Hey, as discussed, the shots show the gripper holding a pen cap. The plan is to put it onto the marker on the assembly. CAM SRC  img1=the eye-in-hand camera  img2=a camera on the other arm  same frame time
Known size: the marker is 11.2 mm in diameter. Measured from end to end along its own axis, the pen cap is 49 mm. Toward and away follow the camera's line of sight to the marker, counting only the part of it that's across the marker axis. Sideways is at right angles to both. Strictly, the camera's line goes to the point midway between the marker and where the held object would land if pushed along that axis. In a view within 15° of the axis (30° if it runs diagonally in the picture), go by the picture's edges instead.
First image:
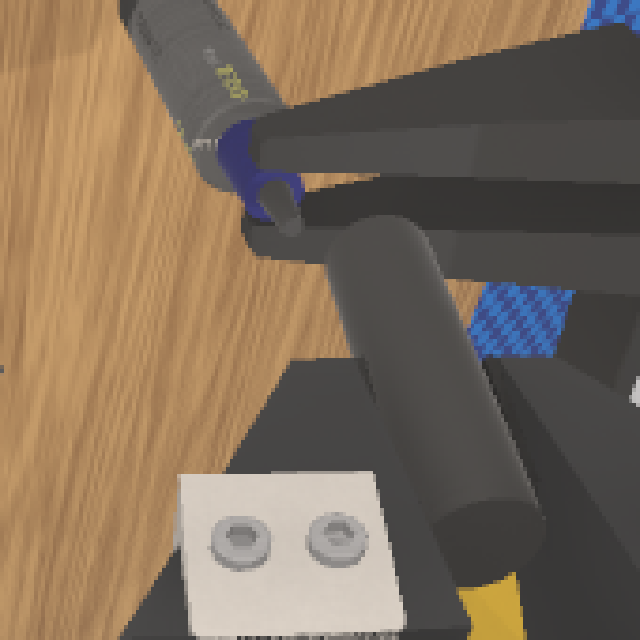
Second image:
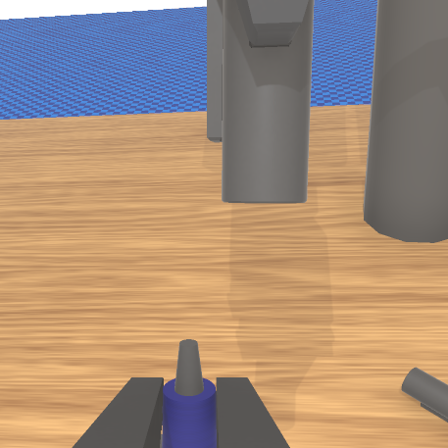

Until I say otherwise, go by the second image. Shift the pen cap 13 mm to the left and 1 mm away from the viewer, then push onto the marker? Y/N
No. Tilt the pen cap's back end 8.5 deg toward the viewer, pivoting on its leading end. Then make that move, and push it straight on.
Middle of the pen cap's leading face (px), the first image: (376, 258)
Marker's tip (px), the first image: (293, 227)
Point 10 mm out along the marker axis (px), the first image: (314, 266)
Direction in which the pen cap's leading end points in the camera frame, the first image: [-0.03, -0.59, 0.81]
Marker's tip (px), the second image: (188, 343)
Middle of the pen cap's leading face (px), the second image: (263, 202)
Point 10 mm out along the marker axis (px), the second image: (187, 291)
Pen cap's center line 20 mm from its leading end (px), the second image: (266, 74)
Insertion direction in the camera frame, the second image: [0.00, 0.94, 0.33]
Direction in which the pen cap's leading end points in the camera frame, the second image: [0.00, 0.98, 0.19]
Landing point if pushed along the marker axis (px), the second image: (259, 345)
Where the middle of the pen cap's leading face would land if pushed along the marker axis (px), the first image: (311, 154)
